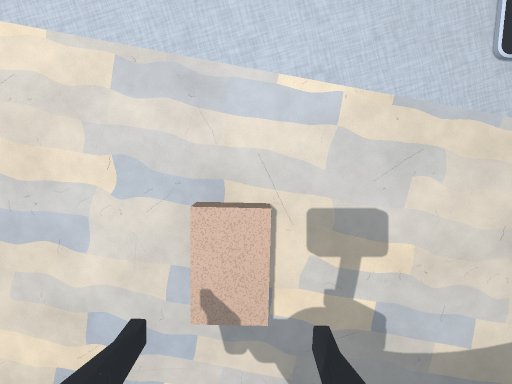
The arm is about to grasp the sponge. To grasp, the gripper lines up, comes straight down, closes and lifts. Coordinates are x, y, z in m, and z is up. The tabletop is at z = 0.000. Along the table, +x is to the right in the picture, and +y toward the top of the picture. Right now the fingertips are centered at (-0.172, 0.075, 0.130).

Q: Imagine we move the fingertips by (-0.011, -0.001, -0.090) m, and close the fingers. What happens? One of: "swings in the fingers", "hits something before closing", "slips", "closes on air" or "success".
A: closes on air
